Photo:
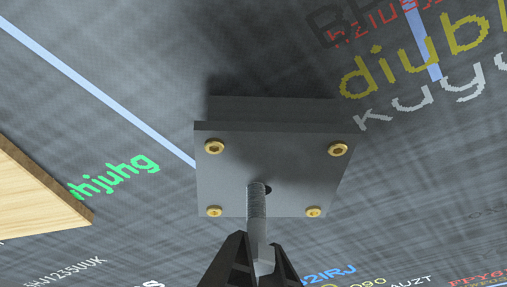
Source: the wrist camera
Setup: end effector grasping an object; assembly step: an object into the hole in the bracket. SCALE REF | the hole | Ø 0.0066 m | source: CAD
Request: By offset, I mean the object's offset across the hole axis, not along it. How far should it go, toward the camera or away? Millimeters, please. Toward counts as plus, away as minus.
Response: -2.7 mm

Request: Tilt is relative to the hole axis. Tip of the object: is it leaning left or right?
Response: Right.

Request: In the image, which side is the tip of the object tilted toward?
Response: Right

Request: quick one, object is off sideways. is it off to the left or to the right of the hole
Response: to the left

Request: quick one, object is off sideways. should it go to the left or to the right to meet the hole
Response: to the right

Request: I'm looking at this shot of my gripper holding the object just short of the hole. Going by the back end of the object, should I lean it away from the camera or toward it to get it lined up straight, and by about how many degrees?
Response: Away from the camera, 3°

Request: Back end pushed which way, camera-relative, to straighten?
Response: Away from the camera.

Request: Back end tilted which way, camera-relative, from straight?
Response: Toward the camera.
